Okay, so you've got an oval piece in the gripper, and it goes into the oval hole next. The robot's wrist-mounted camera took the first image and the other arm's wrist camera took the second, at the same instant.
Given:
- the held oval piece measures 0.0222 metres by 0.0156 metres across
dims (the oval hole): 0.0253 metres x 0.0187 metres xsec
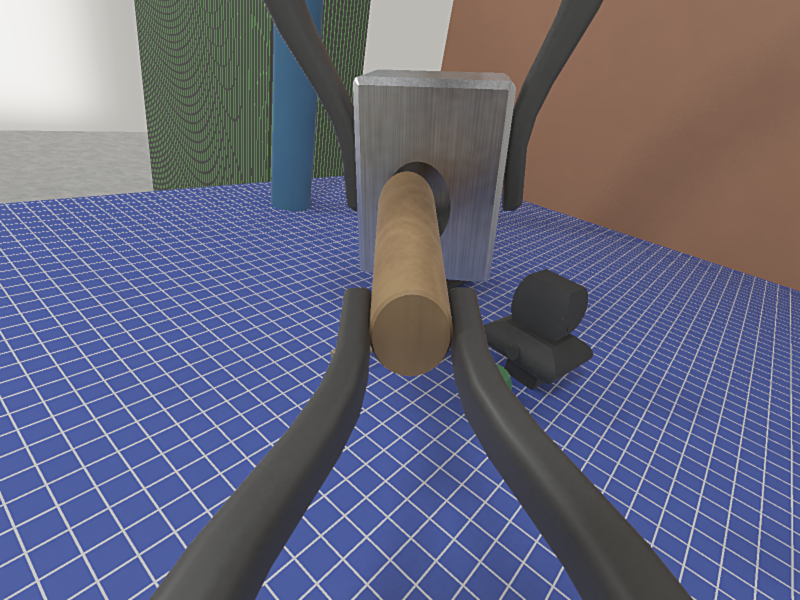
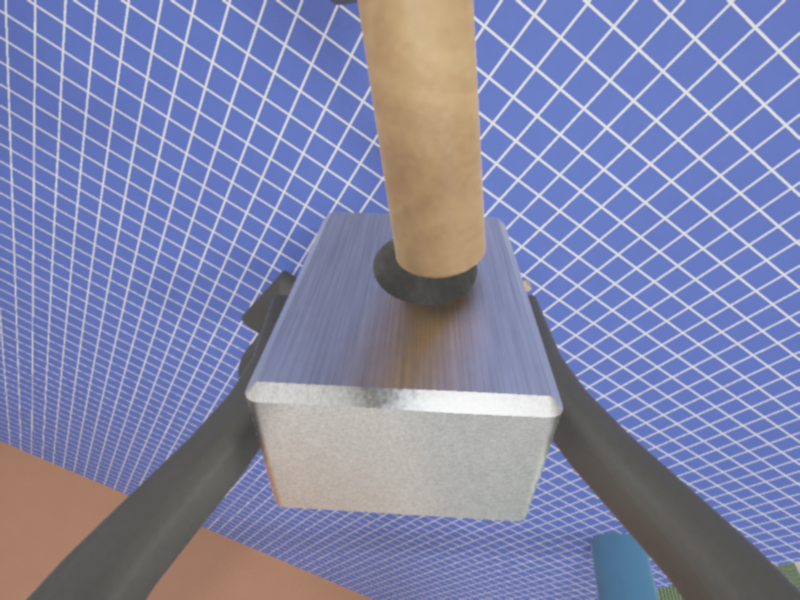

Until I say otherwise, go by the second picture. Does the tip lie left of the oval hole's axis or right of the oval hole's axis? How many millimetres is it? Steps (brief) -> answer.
Tip at (440, 252), oval hole at (425, 264)
Gap along the axis ≈ 2.6 mm
Pushed straight in, it lands at (439, 265)
Its miss has a component of 14.6 px right
Scale that way ≈ 5.57 px/mm
Offset = 14.6 / 5.57 = 2.6 mm
Answer: right, 2.6 mm
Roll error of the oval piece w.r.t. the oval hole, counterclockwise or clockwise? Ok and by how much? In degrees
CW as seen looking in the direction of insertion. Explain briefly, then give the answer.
Across its tip, its midline runs from (400, 256) to (481, 248)
Matched to the oval hole, that would run from (400, 256) to (481, 248)
So it's rolled about 0°
Answer: 0 degrees
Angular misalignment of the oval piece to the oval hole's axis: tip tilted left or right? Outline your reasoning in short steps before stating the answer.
Tip at (440, 252)
30 mm back along its center line: (421, 60)
If it were straight, that would be at (455, 60)
The difference has a component of 34.1 px left
At about 7.11 px/mm, that's 34.1 / 7.11 = 4.8 mm
Its tail end leans asin(4.8 / 30) = 9° that way, so its tip points right
Answer: right
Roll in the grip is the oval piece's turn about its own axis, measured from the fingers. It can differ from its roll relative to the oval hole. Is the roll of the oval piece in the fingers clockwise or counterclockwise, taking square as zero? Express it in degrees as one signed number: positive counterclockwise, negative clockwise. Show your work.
Across its tip, its midline runs from (400, 256) to (481, 248)
Square in the fingers, that would run from (400, 256) to (481, 248)
So it's rolled about 0°
Answer: 0
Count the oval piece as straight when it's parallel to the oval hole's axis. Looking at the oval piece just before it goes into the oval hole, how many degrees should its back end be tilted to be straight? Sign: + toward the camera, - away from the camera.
+7°
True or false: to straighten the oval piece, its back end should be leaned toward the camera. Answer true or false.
true
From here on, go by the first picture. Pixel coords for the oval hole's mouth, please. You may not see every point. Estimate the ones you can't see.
(416, 207)
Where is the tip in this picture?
(406, 209)
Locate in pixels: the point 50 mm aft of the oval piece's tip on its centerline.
(410, 335)
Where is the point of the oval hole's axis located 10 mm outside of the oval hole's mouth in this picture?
(412, 220)
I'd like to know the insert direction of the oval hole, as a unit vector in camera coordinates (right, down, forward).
[0.15, -0.52, 0.84]
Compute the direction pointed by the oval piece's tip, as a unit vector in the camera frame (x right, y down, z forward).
[-0.01, -0.63, 0.77]
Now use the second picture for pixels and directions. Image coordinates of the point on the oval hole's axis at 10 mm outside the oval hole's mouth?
(427, 212)
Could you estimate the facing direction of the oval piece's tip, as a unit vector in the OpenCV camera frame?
[0.14, 0.88, 0.45]
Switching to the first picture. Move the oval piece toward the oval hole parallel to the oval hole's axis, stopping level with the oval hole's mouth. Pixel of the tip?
(407, 206)
